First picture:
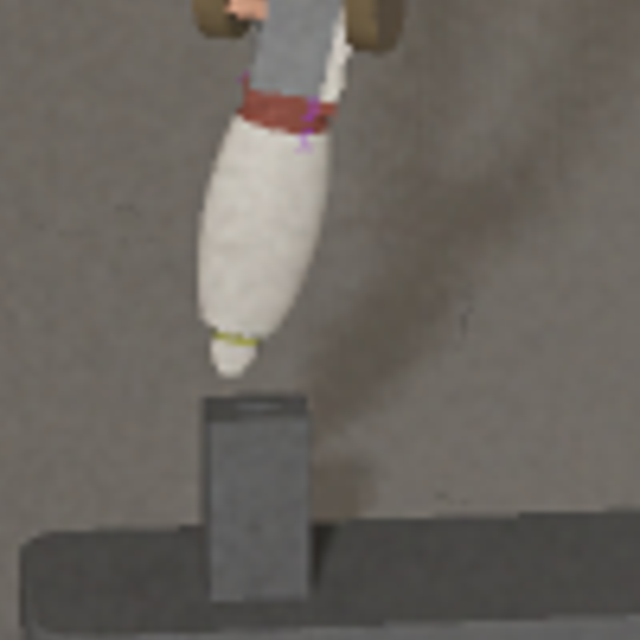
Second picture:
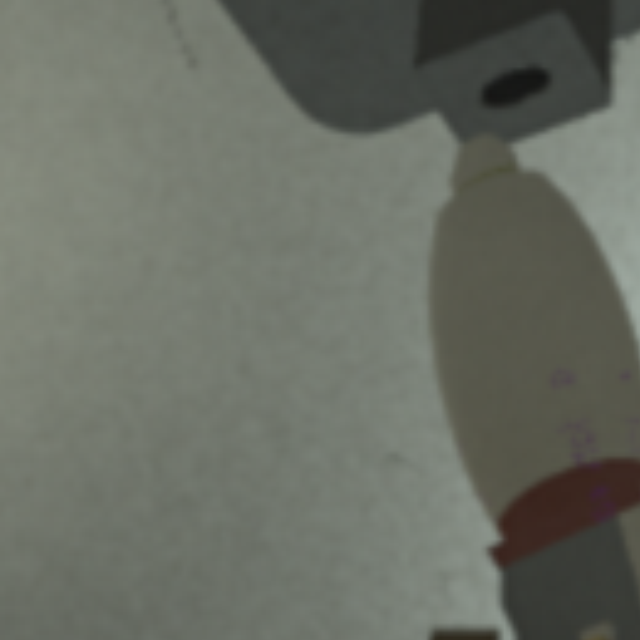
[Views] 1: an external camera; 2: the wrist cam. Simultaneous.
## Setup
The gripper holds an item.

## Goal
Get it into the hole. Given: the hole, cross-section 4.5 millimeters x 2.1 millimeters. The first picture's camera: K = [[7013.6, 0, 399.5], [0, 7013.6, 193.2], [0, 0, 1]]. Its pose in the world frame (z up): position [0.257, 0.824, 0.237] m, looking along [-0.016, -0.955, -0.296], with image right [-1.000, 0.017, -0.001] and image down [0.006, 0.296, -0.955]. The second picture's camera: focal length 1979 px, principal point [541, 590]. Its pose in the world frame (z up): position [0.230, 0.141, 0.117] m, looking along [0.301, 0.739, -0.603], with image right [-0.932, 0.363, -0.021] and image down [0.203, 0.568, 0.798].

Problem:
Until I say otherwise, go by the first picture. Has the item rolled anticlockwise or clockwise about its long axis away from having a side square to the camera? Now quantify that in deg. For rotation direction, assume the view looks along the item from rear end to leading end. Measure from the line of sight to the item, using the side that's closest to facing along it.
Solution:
Can't tell exactly from this view: probably between 32° clockwise and 34° anticlockwise. A closer look or another angle would help.
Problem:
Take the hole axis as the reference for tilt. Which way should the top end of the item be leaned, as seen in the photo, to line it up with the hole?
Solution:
Left
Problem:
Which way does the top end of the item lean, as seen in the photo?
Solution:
Right
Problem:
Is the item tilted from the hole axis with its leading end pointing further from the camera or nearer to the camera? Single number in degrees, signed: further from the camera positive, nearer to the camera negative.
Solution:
+8
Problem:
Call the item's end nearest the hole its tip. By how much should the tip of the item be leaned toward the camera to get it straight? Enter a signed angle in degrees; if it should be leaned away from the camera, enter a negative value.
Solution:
8°
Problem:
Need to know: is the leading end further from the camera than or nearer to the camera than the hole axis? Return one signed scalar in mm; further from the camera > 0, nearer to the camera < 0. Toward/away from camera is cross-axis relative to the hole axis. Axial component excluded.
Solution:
-0.3
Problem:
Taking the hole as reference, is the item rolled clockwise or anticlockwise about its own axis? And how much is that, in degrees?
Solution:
1° clockwise
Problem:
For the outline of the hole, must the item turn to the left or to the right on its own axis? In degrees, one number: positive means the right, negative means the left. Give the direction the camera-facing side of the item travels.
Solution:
+1
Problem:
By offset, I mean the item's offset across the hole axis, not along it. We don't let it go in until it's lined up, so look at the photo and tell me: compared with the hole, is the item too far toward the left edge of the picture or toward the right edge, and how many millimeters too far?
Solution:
Toward the left edge, 2.4 mm
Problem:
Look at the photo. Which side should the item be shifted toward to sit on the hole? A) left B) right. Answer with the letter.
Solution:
B
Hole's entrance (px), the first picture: [255, 407]
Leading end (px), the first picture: [229, 372]
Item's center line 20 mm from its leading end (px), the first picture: [270, 179]
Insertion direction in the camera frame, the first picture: [0.00, 0.96, 0.30]
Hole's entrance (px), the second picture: [514, 87]
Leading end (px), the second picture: [475, 144]
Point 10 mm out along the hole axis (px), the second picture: [508, 205]
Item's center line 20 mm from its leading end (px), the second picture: [550, 410]
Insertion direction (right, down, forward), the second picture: [0.02, -0.80, 0.60]
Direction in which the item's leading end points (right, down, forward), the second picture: [-0.21, -0.81, 0.55]
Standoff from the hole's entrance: 3.6 mm
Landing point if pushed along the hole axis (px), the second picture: [477, 103]
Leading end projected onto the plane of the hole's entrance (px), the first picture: [229, 408]
